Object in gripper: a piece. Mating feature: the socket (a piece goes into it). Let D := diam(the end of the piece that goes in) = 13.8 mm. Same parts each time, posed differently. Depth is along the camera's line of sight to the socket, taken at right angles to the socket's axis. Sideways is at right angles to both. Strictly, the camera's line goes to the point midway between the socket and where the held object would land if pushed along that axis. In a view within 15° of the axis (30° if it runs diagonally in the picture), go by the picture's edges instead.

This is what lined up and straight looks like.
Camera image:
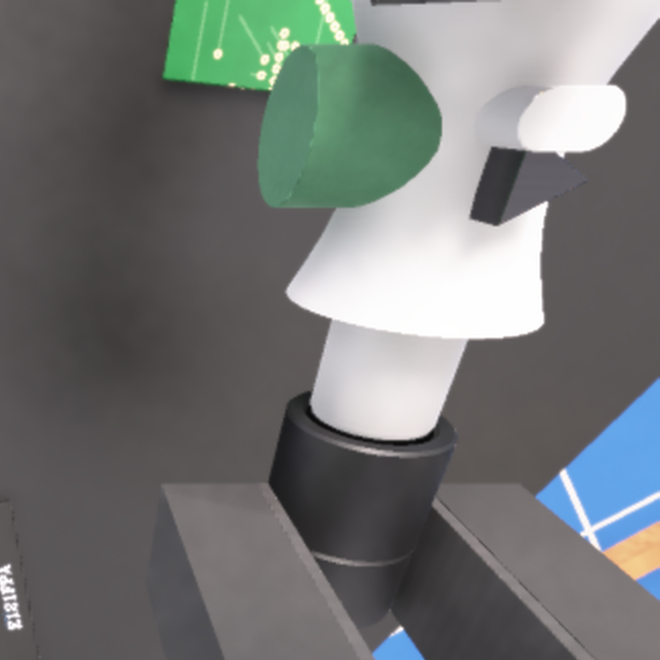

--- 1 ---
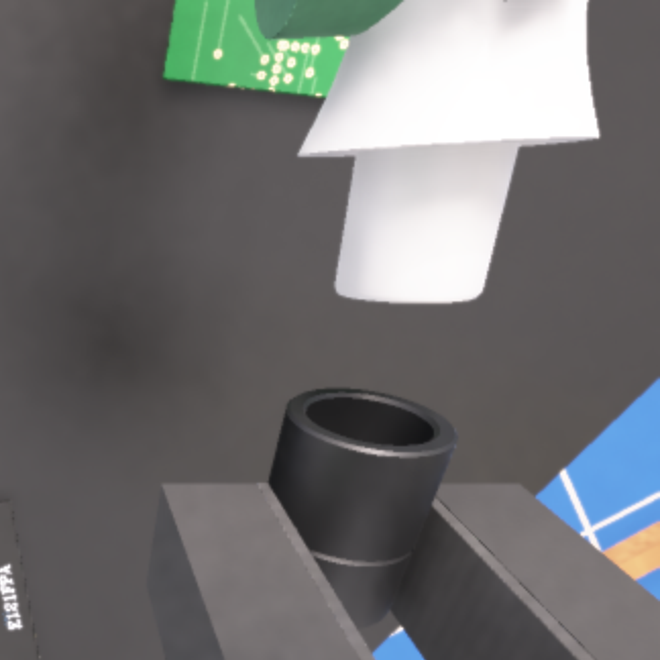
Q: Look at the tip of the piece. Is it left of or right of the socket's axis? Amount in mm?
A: Left, 0.4 mm
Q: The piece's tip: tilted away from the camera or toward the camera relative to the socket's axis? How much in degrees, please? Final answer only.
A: Toward, 5 deg
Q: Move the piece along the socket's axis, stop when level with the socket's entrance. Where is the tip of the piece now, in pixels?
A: (363, 422)

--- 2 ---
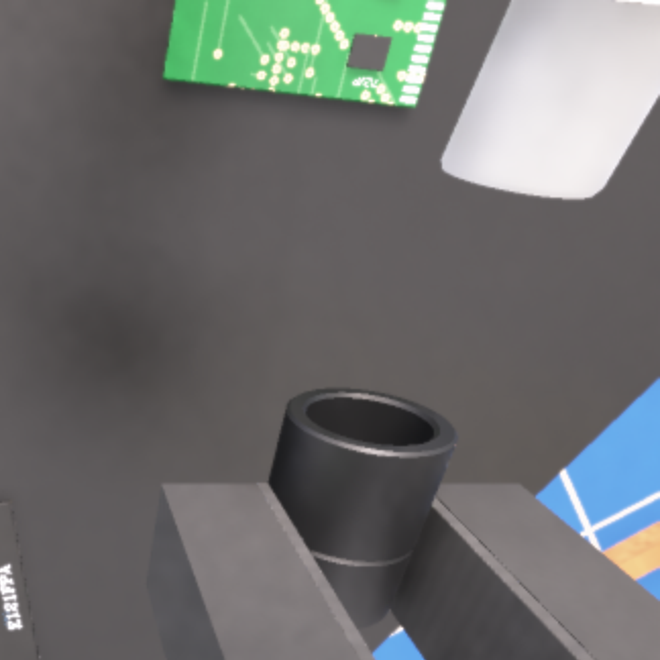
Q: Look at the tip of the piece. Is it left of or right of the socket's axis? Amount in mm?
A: Right, 5.9 mm
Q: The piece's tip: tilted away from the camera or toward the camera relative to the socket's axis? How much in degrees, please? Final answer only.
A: Away, 4 deg
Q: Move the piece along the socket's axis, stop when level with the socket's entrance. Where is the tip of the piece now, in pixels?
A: (424, 424)

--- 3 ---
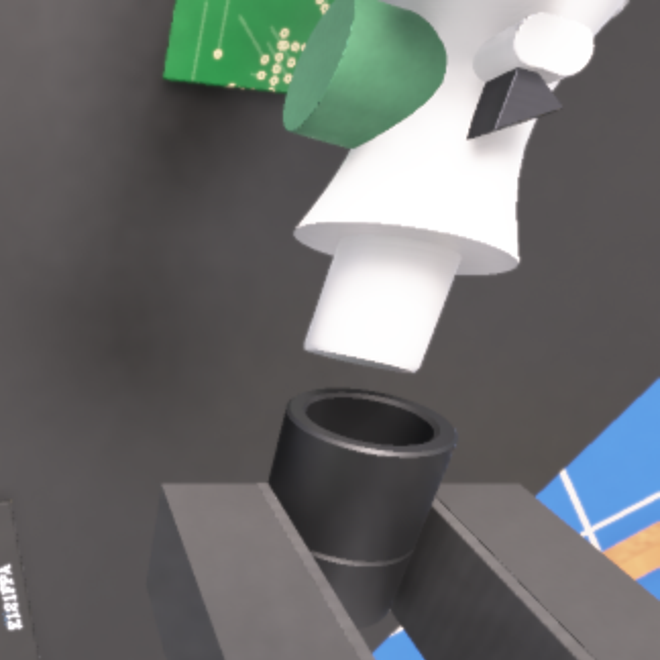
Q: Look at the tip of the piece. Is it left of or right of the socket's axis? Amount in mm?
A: Left, 3.1 mm
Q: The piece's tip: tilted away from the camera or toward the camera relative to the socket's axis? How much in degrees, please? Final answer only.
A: Toward, 22 deg
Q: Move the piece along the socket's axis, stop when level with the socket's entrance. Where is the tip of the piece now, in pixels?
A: (348, 391)

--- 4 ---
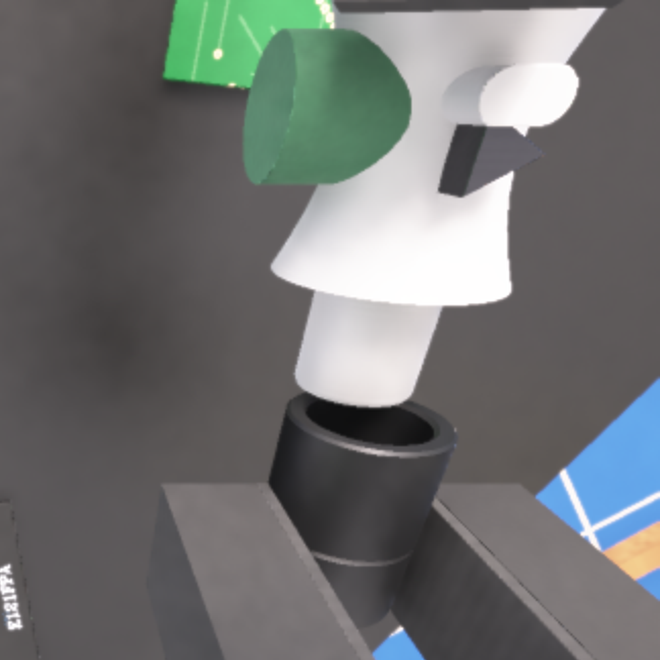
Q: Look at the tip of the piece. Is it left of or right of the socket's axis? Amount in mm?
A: Left, 3.1 mm
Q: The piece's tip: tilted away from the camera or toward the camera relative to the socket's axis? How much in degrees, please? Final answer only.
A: 0 deg
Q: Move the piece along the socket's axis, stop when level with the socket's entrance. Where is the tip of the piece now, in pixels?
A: (346, 398)

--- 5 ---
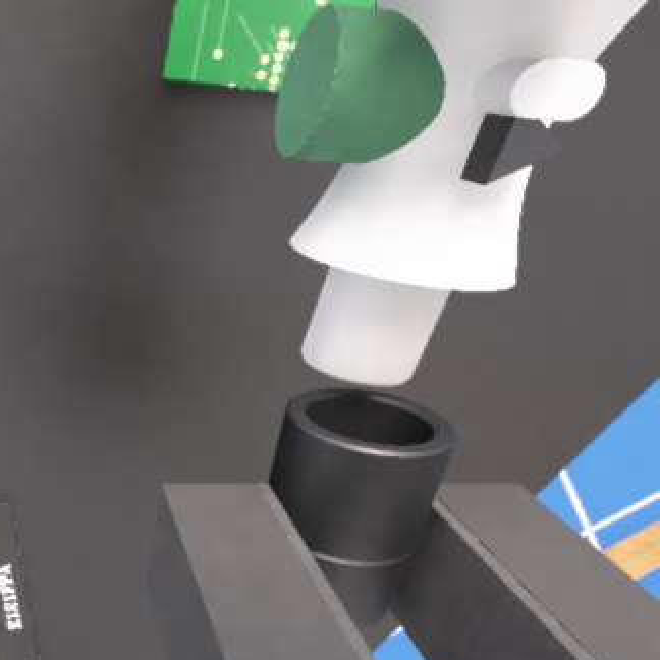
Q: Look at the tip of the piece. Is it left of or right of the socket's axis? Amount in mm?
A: Left, 3.5 mm
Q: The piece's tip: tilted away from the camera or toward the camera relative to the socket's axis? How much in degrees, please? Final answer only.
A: 0 deg
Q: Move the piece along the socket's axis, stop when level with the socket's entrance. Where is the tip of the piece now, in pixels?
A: (348, 384)
